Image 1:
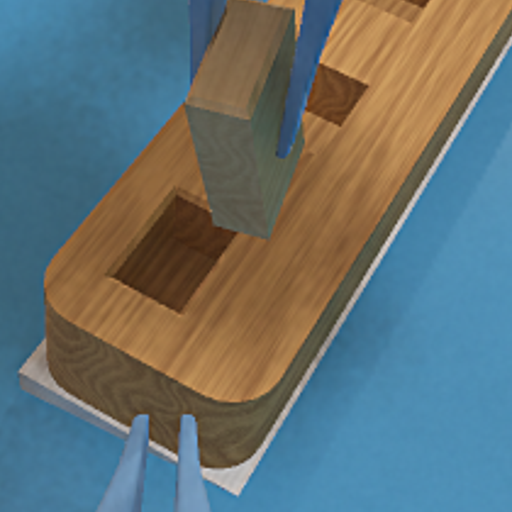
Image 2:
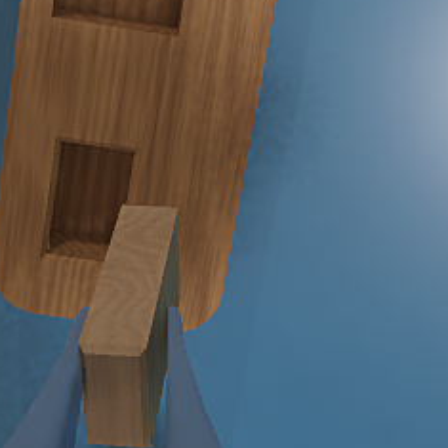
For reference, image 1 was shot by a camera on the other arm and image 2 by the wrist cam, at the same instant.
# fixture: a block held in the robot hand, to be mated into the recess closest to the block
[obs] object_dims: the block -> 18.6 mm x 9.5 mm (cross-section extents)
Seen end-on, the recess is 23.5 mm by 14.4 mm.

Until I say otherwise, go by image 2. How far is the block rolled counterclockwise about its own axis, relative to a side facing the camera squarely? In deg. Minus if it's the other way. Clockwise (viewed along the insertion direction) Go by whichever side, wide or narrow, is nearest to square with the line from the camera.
14
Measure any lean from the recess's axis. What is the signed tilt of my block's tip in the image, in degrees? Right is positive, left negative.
5°
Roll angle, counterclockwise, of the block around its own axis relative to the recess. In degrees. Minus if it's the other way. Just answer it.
9
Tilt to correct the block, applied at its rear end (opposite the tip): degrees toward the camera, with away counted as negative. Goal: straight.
16°
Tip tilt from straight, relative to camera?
16° toward the camera.
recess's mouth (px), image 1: (178, 248)
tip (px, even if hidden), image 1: (260, 186)
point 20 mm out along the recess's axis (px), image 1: (187, 179)
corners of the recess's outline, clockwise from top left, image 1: (177, 191), (242, 223), (179, 310), (111, 274)
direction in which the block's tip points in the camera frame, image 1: [0.13, 0.41, 0.90]
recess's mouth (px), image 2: (89, 205)
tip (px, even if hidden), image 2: (152, 249)
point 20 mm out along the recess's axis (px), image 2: (81, 237)
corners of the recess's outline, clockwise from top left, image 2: (61, 142), (134, 153), (117, 265), (46, 255)
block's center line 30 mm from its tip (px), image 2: (124, 362)
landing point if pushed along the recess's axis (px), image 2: (154, 207)
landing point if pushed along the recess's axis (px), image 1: (241, 274)
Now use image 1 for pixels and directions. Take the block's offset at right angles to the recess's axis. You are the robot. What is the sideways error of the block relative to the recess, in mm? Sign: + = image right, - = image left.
+12.3 mm
